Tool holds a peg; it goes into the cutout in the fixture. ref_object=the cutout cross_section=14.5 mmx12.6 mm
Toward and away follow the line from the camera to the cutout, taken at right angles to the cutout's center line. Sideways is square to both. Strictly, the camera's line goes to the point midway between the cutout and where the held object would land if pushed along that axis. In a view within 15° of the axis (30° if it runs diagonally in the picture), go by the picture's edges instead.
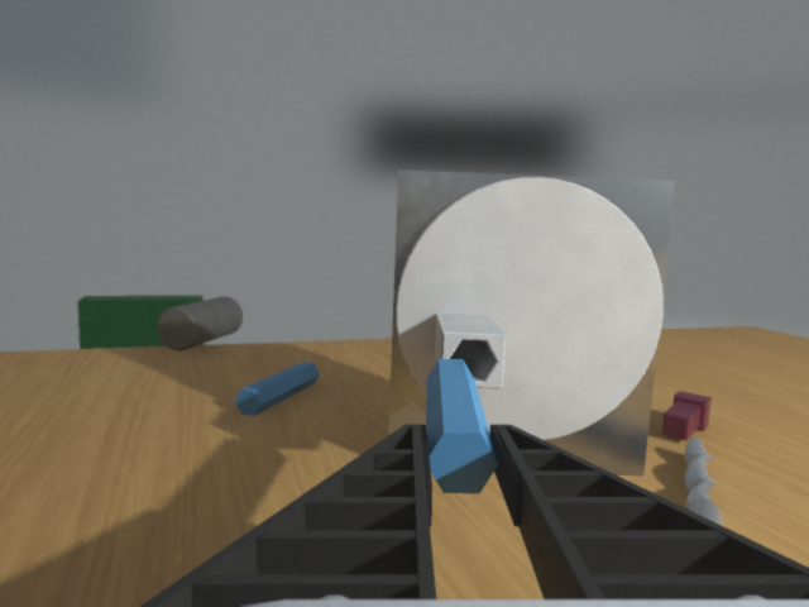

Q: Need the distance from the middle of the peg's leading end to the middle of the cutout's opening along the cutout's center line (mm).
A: 3.8
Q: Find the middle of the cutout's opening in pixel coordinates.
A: (473, 361)
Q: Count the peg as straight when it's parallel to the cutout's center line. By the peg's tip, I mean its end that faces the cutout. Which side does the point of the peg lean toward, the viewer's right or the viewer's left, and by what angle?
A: The viewer's right, 2°
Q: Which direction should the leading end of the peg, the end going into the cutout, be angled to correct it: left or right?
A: left
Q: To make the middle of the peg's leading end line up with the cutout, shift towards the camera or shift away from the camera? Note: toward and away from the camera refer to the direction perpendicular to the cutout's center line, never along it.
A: Towards
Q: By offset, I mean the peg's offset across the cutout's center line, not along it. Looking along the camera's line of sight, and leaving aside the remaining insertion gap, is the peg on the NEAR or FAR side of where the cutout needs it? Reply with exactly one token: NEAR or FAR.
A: FAR
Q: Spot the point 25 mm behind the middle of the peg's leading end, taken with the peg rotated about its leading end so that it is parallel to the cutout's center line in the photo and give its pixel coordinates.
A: (458, 406)
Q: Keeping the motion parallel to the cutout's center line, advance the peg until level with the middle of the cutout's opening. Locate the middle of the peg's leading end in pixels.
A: (449, 375)
